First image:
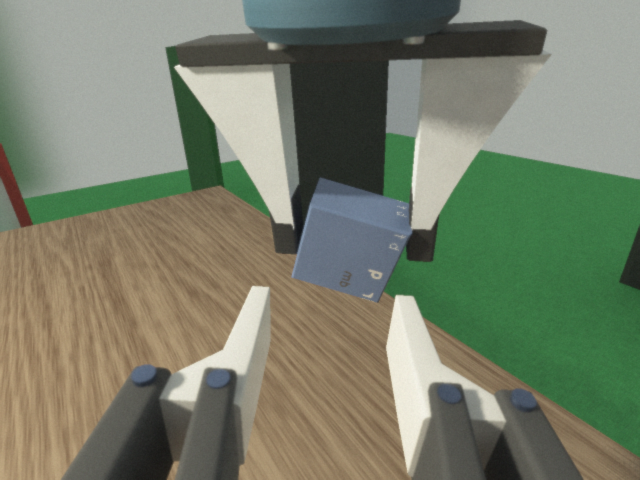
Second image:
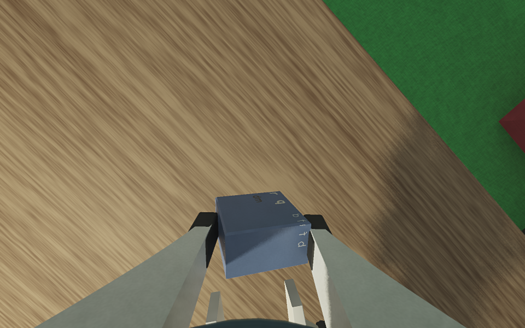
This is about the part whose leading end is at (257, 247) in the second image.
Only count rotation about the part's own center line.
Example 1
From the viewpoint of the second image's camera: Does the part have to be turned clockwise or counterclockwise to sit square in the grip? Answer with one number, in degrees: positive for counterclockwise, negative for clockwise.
-17

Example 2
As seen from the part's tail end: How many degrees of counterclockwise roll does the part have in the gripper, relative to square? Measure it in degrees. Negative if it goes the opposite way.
+17

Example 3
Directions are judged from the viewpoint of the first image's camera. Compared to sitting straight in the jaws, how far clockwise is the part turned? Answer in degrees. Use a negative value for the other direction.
+17
